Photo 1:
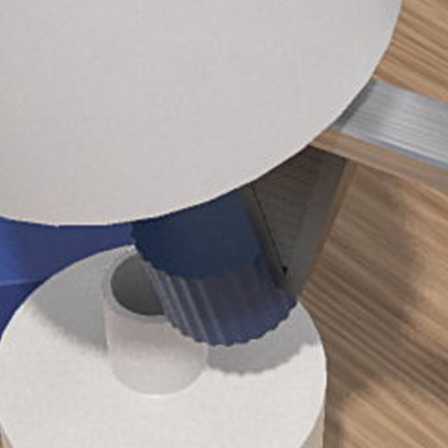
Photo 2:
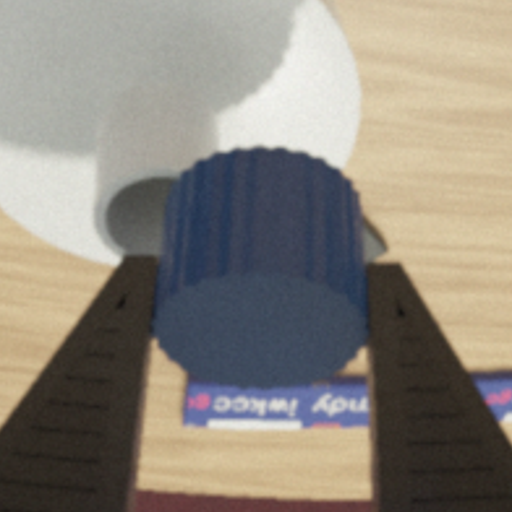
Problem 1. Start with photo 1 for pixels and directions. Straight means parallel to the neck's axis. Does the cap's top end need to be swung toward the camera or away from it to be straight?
The top end needs to be swung away from the camera.
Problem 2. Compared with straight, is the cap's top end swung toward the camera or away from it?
The top end is swung toward the camera.
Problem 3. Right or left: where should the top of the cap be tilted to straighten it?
right
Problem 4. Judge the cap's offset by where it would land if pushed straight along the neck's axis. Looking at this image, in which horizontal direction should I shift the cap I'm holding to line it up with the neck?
To the left.
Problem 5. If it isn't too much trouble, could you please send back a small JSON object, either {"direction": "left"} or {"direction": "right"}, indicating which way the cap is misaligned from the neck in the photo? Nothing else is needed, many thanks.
{"direction": "right"}
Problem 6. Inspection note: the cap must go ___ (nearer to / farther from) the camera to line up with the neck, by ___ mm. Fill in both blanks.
Farther from, 4.0 mm
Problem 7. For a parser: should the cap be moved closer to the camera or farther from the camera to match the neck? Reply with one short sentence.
It should be moved farther from the camera.
